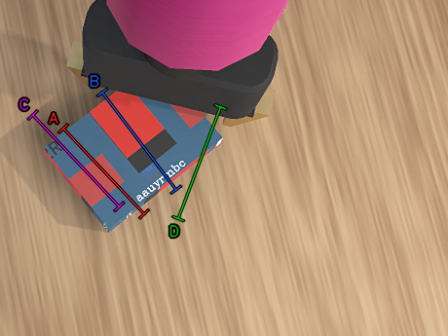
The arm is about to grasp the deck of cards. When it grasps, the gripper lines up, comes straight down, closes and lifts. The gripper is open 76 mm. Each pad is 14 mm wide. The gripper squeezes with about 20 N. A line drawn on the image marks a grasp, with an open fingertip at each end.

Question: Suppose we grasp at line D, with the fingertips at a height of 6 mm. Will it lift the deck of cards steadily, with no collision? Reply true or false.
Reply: false
